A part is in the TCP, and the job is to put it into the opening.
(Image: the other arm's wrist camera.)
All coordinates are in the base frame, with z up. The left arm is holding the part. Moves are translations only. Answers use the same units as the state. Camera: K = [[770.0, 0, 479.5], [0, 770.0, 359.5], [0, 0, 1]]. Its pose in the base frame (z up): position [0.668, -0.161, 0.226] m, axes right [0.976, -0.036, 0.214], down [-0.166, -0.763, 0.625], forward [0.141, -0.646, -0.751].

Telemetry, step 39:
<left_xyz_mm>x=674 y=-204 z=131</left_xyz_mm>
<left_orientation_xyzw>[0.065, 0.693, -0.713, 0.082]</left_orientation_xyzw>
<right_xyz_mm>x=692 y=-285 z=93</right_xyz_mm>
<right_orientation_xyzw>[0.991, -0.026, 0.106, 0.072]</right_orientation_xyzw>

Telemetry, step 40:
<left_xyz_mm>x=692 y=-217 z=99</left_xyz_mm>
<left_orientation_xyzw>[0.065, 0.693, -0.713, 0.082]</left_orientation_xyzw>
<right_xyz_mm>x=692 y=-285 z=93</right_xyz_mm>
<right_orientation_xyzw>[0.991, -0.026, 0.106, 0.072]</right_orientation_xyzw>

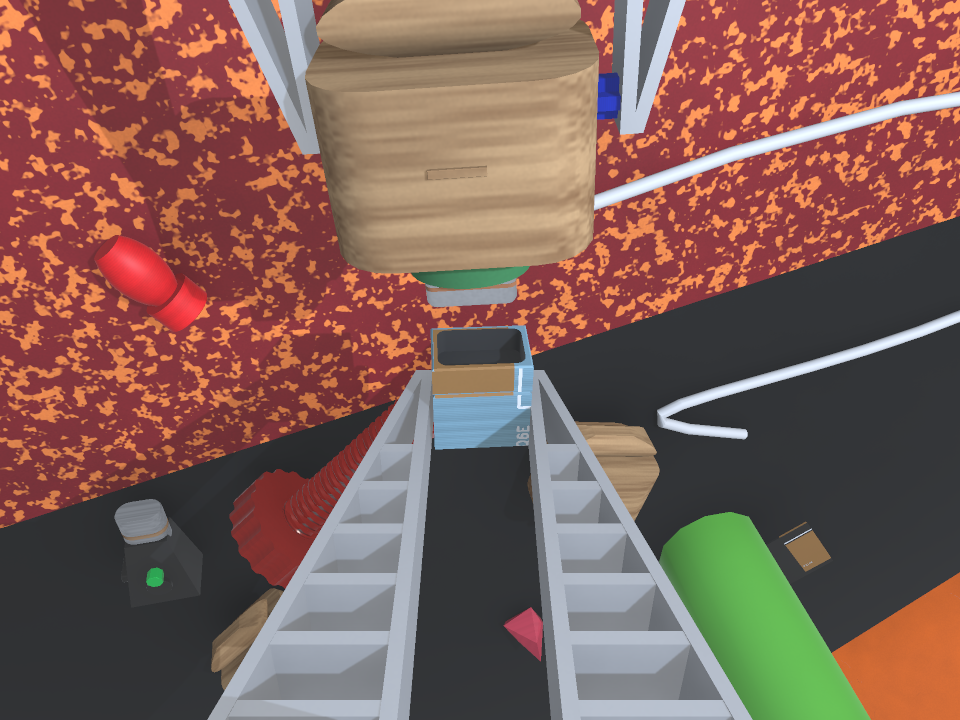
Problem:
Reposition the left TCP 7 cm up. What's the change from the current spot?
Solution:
x=0 y=0 z=70
